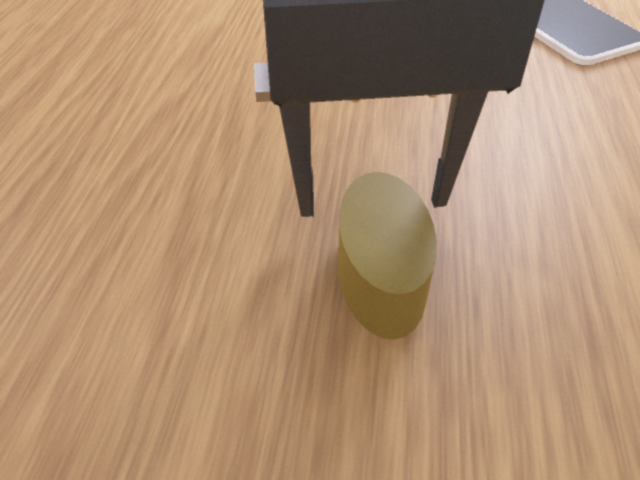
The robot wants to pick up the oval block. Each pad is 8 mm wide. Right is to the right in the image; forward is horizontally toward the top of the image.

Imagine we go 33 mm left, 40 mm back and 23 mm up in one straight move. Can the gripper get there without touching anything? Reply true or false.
false
